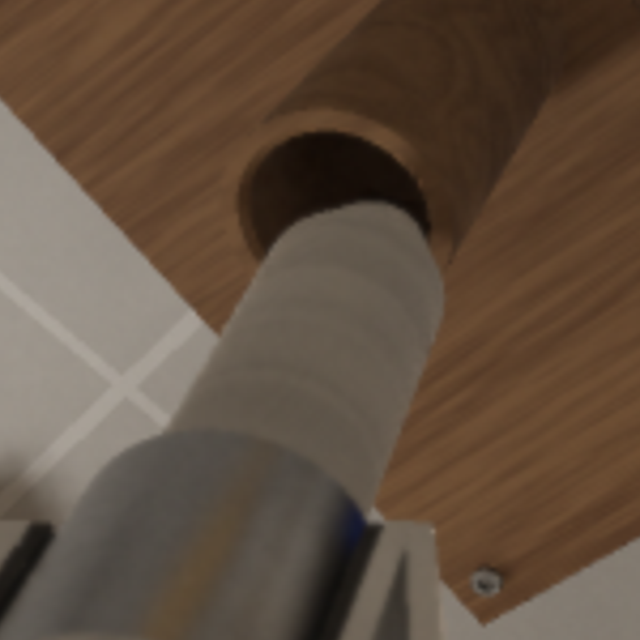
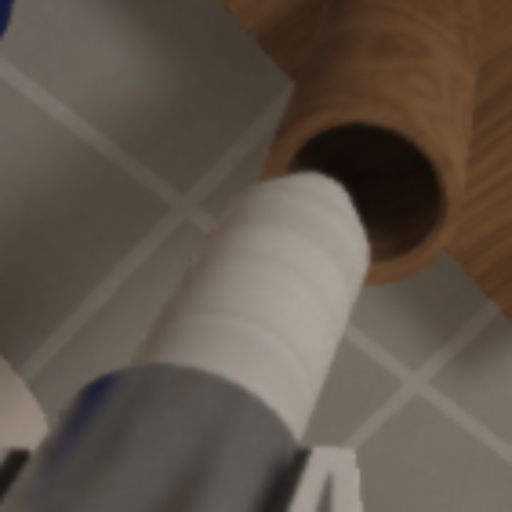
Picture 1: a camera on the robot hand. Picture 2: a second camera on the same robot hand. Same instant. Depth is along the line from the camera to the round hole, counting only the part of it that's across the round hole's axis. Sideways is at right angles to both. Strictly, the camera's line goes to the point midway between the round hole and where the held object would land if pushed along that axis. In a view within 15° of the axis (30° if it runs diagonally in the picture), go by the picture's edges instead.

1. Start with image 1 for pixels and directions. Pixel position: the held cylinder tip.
[377, 244]

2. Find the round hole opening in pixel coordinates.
[336, 220]

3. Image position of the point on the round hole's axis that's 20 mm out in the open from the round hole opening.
[253, 328]

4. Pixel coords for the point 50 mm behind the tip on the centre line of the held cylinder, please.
[196, 621]

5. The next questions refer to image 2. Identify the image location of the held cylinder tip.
[312, 209]

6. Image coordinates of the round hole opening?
[361, 199]

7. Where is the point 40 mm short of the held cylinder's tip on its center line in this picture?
[194, 443]

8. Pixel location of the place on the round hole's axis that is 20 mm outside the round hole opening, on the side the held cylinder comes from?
[336, 300]

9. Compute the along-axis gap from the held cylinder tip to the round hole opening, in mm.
3 mm

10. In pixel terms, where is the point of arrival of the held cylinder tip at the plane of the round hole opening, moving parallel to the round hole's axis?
[316, 194]

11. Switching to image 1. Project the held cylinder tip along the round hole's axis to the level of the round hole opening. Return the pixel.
[388, 228]

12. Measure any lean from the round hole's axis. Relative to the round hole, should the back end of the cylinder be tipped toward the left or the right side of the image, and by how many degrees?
Toward the left side, 4.2 degrees

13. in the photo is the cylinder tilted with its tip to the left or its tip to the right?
left

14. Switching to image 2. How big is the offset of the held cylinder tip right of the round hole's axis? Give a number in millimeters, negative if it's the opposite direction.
-4

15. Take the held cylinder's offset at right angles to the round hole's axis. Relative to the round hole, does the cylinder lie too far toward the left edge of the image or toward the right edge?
It lies too far toward the left edge.
